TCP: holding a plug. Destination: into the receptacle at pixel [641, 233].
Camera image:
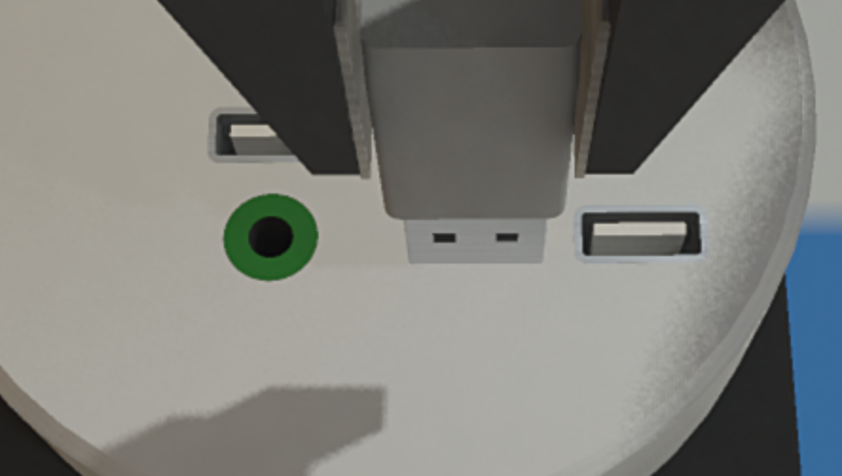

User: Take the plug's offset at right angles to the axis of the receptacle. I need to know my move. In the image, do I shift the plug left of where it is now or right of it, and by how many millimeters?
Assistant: Right of it, 15.6 mm
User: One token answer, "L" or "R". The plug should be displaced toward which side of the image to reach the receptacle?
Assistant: R
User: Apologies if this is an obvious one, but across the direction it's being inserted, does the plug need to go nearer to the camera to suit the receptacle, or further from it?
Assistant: further
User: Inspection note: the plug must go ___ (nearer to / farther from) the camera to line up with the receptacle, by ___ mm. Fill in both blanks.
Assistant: Farther from, 12.9 mm
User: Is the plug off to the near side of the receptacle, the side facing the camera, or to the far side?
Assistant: near
